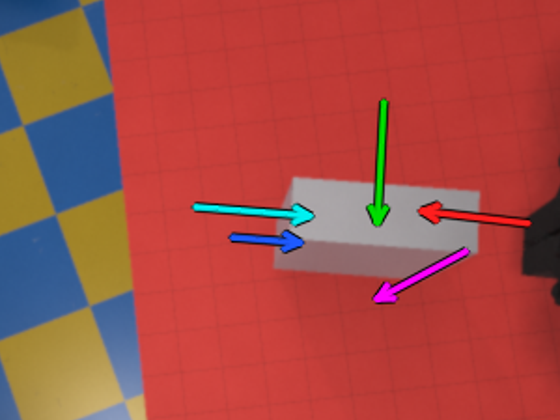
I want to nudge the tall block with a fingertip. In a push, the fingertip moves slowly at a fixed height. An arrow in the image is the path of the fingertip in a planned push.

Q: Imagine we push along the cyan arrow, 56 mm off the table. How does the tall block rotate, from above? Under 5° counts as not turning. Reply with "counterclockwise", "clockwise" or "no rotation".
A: no rotation
